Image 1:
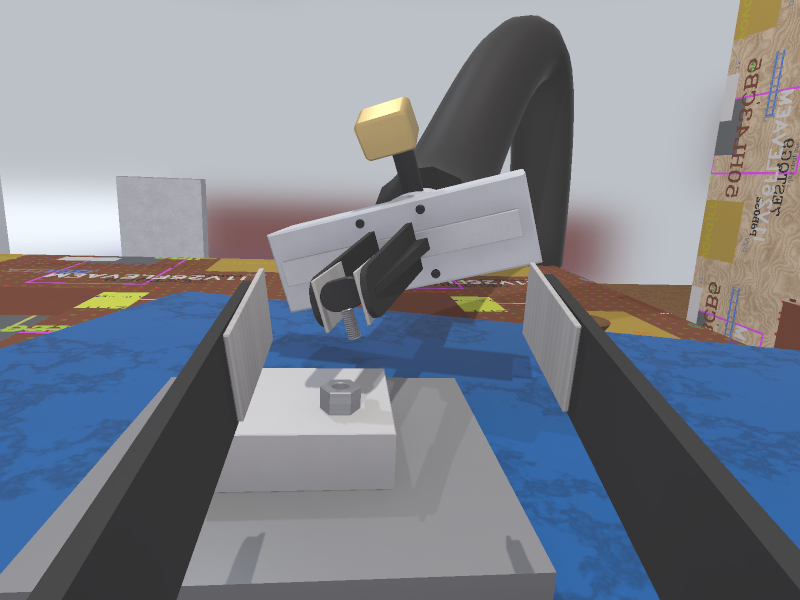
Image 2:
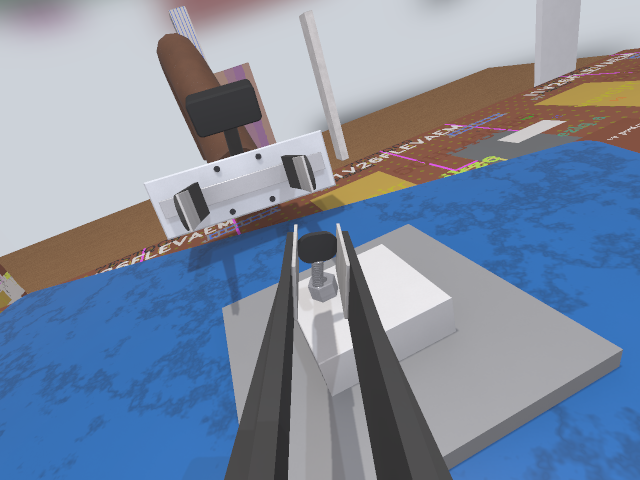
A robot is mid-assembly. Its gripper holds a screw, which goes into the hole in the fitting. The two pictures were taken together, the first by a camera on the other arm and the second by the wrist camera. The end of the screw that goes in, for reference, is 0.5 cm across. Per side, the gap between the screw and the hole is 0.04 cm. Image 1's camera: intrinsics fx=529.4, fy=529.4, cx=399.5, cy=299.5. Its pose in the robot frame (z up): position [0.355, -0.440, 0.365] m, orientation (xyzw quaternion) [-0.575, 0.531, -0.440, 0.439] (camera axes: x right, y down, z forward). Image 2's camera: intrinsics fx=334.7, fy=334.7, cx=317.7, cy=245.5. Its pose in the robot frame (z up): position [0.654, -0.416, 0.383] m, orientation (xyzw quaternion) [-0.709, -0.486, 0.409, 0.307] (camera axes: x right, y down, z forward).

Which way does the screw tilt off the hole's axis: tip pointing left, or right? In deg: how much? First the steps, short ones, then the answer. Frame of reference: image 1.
Tip at (355, 337)
20 mm back along its center line: (340, 286)
If it were straight, that would be at (356, 284)
The difference has a component of 15.7 px left
At about 2.77 px/mm, that's 15.7 / 2.77 = 5.7 mm
Its top leans asin(5.7 / 20) = 17° that way, so its tip points right
Answer: 17 degrees right
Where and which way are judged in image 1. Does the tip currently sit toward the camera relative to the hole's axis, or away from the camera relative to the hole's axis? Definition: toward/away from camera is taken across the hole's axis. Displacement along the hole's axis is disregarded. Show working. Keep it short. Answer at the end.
Image 1: tip at (355, 337), hole at (340, 385)
Image 2: tip at (317, 284), hole at (320, 279)
Let g be the gap along the axis, d the offset away from image 1's camera, and s the offset to the right in image 1
s ≈ 4.8 mm
In image 1 it looks 17.7 mm out along the axis: 0.92 g + 0.38 d - 0.01 s = 17.7
In image 2 it looks -1.5 mm out along the axis: 0.83 g - 0.55 d - 0.08 s = -1.5
Solving: g = 11.4 mm, d = 19.2 mm
Answer: Away
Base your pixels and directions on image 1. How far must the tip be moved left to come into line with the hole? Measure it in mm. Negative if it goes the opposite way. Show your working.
Tip at (355, 337), hole at (340, 385)
Gap along the axis ≈ 11.4 mm
Pushed straight in, it lands at (354, 366)
Its miss has a component of 13.3 px right
Scale that way ≈ 2.81 px/mm
Offset = 13.3 / 2.81 = 4.7 mm
Answer: 4.7
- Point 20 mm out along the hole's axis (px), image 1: (341, 329)
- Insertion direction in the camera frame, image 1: [-0.04, 0.97, 0.23]
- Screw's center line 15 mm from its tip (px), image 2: (317, 251)
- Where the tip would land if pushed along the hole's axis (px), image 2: (325, 305)
